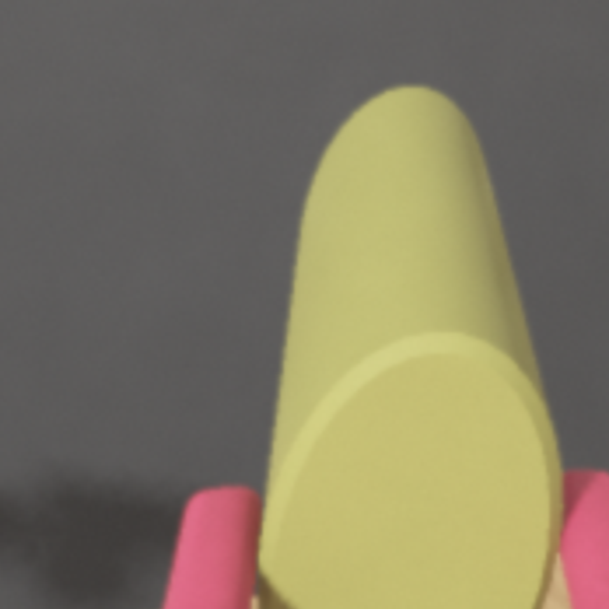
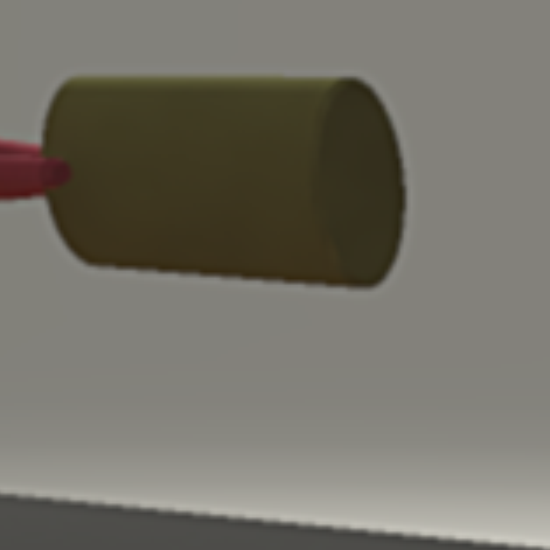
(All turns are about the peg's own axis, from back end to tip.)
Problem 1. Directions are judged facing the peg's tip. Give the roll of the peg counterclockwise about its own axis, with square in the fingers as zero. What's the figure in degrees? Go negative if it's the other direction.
13
